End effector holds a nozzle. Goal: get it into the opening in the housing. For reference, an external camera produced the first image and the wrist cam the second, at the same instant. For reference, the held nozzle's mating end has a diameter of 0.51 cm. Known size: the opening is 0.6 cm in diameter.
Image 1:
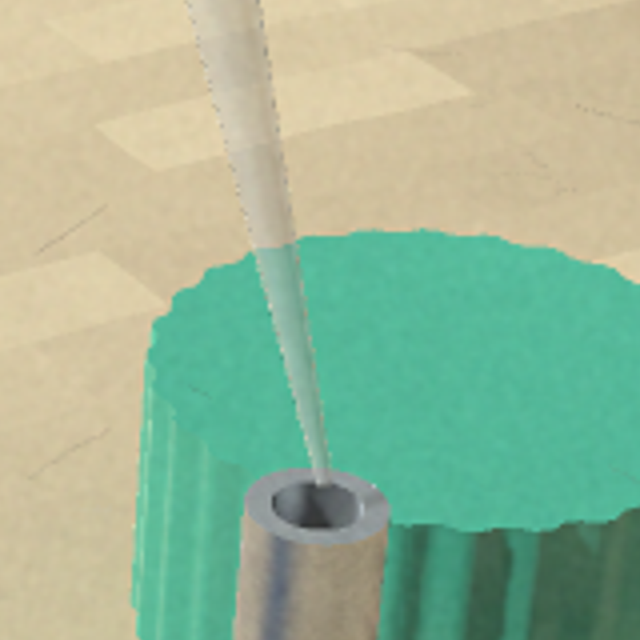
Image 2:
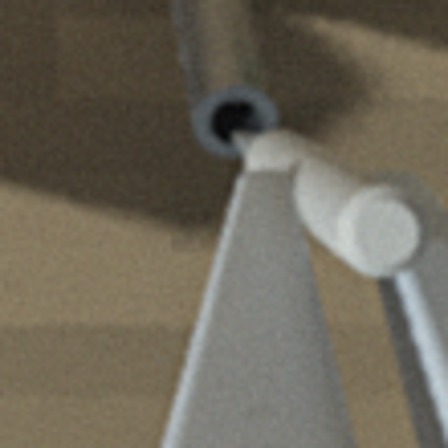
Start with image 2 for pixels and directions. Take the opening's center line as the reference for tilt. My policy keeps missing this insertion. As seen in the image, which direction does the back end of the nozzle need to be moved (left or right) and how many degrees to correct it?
Left, 5 degrees
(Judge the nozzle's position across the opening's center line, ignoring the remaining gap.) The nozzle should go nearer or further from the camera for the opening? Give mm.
Nearer, 0.6 mm.
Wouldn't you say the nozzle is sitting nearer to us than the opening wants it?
No
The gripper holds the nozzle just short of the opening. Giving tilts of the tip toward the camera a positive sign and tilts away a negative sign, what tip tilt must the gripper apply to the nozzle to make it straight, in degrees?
+27°
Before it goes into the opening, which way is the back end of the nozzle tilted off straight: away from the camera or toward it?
The back end is tilted 27° toward the camera.
